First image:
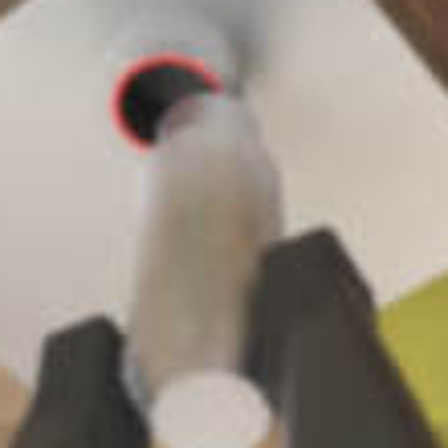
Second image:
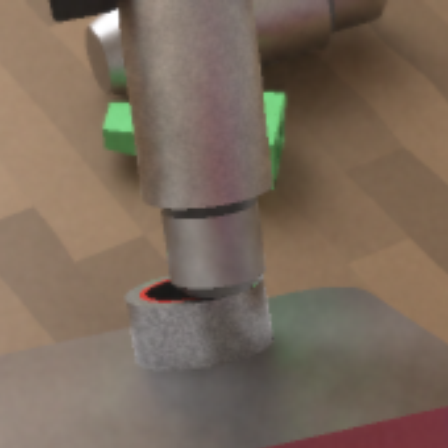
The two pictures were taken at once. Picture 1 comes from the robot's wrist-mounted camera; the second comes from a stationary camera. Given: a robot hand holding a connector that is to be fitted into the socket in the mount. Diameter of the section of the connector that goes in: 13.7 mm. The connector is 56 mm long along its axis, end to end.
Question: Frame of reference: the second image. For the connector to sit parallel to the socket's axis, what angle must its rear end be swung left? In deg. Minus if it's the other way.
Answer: +2
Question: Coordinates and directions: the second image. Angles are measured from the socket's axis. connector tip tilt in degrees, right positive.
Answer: -2
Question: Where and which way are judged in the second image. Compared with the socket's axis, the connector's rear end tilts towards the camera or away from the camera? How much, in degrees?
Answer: 3° towards
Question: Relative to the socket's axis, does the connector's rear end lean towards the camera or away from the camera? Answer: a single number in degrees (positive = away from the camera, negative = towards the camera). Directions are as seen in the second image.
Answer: -3
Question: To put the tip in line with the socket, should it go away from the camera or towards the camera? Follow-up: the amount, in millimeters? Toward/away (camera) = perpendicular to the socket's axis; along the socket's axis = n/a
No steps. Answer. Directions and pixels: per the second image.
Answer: 5.1 mm away
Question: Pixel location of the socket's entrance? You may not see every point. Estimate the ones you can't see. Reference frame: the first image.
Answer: (169, 107)
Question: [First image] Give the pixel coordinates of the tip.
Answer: (208, 128)
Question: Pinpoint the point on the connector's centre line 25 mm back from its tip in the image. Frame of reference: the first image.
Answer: (209, 236)
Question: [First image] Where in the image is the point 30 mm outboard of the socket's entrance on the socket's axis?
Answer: (150, 233)
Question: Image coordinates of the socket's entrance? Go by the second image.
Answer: (194, 286)
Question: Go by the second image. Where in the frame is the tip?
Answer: (219, 287)
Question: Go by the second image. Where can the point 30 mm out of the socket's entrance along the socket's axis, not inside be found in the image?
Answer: (159, 77)
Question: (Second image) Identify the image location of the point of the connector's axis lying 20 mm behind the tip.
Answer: (202, 148)
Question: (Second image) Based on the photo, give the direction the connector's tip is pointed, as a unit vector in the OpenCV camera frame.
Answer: [0.11, 0.90, 0.43]
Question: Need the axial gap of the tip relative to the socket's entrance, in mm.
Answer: 0.4
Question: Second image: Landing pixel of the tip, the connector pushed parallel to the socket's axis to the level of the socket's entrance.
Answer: (220, 290)
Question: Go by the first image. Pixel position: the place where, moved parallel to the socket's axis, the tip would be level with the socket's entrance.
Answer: (209, 126)
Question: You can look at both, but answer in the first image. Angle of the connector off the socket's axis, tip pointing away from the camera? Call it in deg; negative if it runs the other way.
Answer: -1
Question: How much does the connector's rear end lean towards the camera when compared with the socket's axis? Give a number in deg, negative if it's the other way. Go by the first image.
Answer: -1
